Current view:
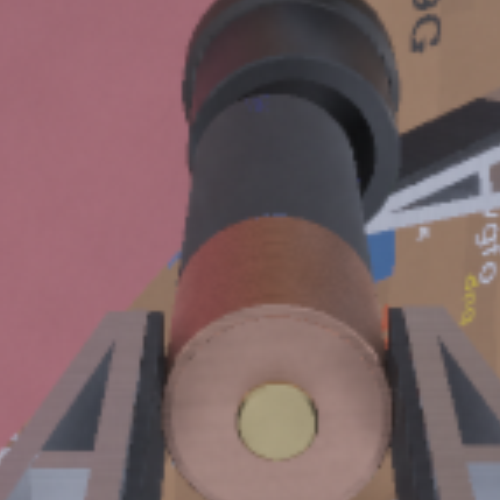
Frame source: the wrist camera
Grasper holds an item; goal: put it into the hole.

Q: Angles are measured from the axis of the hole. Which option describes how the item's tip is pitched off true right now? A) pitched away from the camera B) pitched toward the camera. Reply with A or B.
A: A
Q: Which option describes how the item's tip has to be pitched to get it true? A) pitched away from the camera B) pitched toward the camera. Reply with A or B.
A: B
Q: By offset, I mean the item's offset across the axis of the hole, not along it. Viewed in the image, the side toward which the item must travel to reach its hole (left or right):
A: Right
